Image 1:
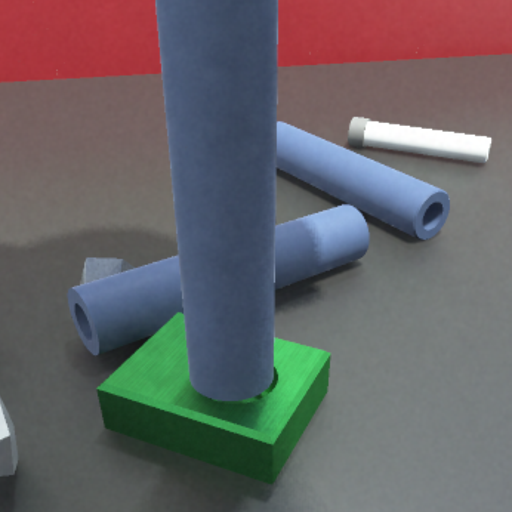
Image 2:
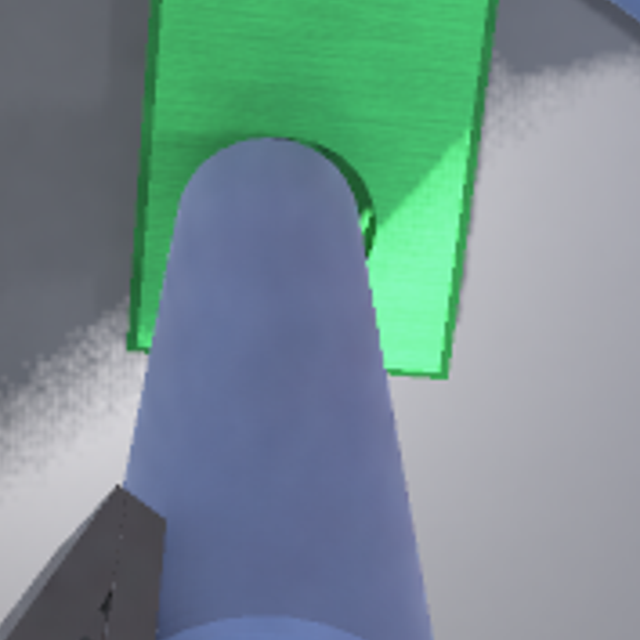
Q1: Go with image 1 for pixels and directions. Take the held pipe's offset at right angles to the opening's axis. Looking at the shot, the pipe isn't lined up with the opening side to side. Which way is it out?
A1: Left

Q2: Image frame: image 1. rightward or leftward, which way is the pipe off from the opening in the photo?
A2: leftward

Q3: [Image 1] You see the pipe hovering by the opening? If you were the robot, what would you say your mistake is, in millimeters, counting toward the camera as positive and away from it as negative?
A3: +1.8 mm

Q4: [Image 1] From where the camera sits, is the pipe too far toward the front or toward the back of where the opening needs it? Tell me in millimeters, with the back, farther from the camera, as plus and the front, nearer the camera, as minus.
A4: -1.8 mm

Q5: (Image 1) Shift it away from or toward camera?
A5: Away
